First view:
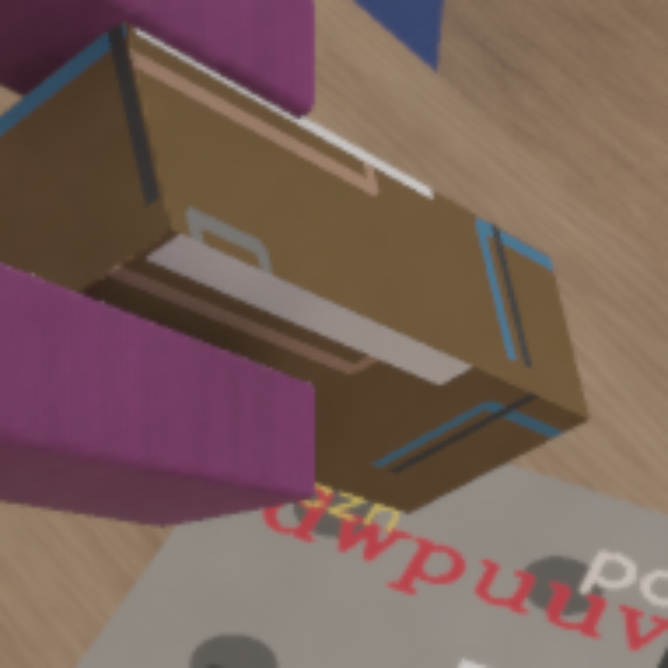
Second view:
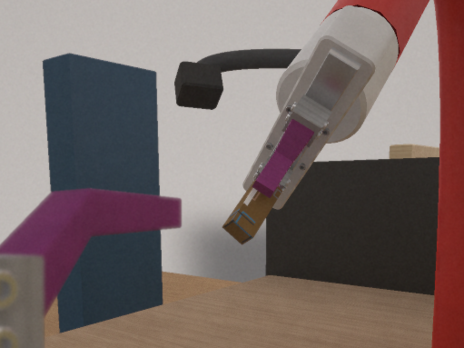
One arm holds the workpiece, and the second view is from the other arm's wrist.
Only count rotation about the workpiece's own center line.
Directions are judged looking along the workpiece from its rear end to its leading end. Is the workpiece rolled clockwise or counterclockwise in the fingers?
Counterclockwise
